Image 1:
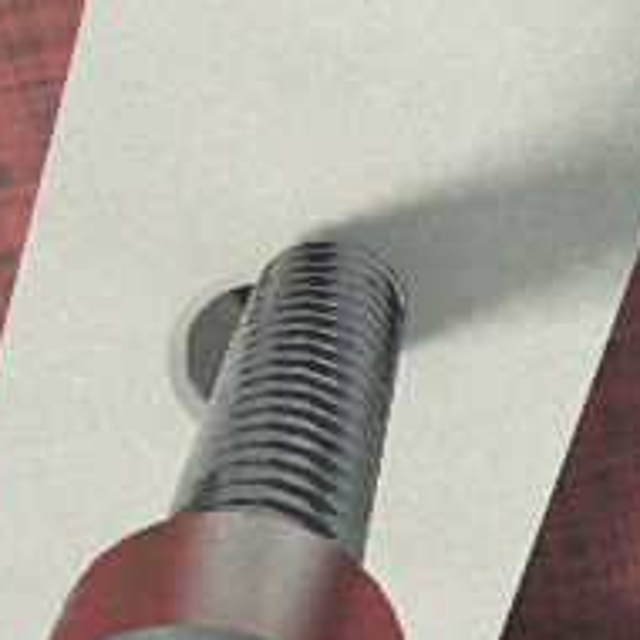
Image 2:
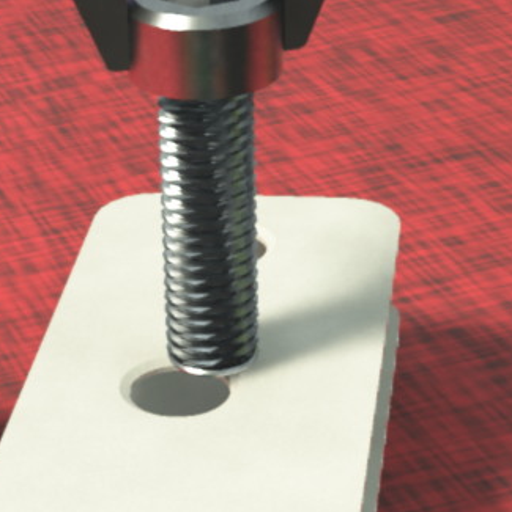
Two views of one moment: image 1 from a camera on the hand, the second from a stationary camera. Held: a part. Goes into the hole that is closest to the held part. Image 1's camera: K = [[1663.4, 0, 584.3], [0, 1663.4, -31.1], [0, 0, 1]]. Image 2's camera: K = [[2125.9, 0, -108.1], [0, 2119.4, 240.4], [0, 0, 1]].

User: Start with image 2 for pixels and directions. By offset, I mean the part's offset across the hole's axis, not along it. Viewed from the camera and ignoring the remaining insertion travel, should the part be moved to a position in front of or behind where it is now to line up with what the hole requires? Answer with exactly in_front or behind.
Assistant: in_front
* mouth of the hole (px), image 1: [265, 363]
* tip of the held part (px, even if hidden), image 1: [329, 305]
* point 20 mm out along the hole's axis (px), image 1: [235, 450]
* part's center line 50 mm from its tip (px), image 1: [262, 550]
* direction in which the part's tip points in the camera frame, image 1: [-0.02, -0.28, 0.96]
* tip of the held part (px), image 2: [212, 356]
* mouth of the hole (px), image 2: [179, 385]
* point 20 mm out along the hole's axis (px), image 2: [175, 302]
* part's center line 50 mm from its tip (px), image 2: [207, 144]
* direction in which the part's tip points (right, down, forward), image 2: [0.09, 0.89, 0.44]
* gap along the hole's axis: 1.2 mm
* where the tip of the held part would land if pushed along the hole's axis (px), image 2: [213, 360]
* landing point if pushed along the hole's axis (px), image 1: [330, 301]
